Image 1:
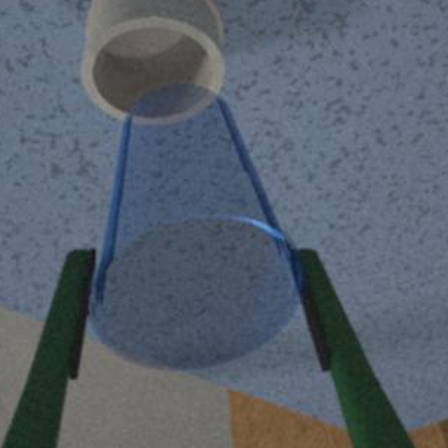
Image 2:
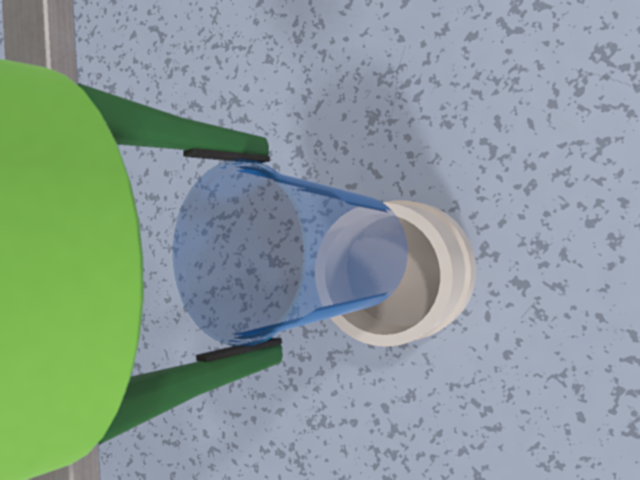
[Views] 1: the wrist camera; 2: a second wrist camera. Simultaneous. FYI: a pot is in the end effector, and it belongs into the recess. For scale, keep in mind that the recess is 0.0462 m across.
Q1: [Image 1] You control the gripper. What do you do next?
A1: Tilt the pot's tail end 3.0° to the left and 11.9° away from the viewer, pivoting on its tip. Move the pot 0.93 cm to the left. Then push it straight in.
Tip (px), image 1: [179, 132]
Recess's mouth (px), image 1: [153, 75]
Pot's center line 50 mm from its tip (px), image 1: [194, 261]
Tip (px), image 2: [357, 251]
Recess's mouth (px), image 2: [380, 274]
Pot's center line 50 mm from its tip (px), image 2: [258, 252]
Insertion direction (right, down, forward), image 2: [0.42, 0.00, 0.91]
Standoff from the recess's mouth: 2.63 cm
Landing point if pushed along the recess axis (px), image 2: [382, 249]
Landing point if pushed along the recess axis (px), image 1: [177, 79]
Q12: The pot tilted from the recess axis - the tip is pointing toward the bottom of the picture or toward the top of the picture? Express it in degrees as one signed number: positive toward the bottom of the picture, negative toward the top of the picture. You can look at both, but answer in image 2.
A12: 3.4
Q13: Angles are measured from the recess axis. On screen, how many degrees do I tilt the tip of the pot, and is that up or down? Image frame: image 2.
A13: 3.4°, up
